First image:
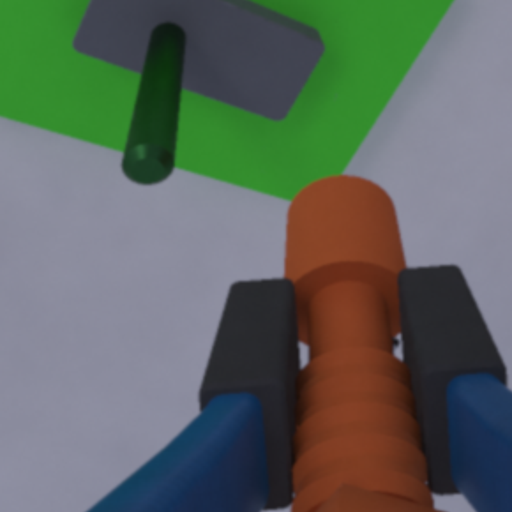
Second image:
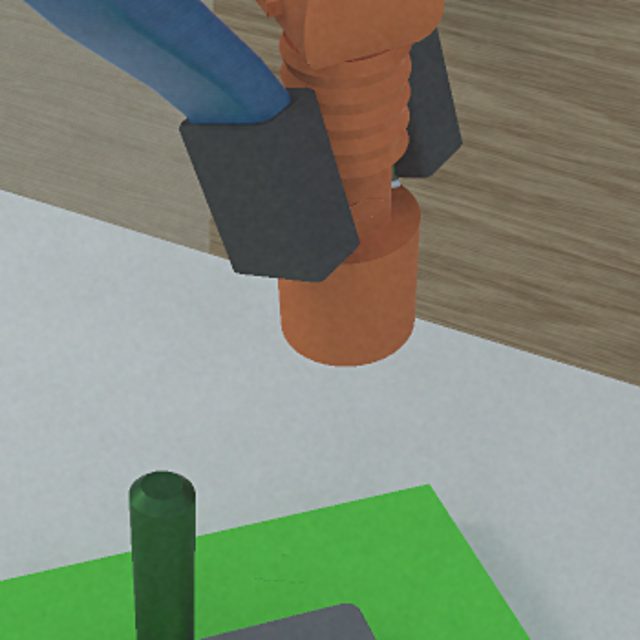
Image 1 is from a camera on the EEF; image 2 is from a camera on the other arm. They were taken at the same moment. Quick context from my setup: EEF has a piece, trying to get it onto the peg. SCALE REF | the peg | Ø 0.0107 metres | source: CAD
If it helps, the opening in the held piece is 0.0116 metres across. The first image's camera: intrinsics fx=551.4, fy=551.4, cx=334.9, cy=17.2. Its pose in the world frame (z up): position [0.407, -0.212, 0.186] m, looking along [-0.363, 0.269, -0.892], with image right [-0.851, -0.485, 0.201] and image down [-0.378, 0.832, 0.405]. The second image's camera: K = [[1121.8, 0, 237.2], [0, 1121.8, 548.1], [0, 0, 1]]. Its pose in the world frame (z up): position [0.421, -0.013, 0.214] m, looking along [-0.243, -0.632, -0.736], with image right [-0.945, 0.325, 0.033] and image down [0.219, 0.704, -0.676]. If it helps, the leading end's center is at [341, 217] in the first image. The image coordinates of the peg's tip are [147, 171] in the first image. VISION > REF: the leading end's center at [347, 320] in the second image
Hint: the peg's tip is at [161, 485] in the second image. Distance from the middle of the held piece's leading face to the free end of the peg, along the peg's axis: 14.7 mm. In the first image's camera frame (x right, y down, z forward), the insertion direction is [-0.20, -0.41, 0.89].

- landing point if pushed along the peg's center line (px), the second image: [338, 390]
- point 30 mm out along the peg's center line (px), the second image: [158, 329]
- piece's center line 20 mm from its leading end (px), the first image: [347, 305]
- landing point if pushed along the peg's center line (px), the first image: [327, 169]
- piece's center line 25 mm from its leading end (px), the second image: [346, 191]
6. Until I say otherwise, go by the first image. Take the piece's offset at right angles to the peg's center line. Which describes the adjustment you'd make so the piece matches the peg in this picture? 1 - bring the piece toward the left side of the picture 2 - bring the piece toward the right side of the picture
1
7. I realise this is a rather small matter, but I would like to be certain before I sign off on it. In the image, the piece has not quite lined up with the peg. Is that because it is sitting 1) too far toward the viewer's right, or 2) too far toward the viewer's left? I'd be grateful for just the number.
1
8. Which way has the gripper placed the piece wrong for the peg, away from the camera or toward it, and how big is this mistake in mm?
Away from the camera, 5.5 mm.
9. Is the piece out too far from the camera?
Yes
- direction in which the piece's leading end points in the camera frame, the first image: [-0.04, -0.40, 0.92]
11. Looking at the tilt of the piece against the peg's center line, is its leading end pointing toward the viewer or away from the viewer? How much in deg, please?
1 degree away
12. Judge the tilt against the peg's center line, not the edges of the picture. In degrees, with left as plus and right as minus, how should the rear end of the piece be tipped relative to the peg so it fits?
-9°
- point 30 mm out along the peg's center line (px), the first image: [127, 295]
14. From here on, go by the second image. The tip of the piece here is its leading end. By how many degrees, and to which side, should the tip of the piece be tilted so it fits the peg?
6° to the left
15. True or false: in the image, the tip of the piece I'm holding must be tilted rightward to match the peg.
False
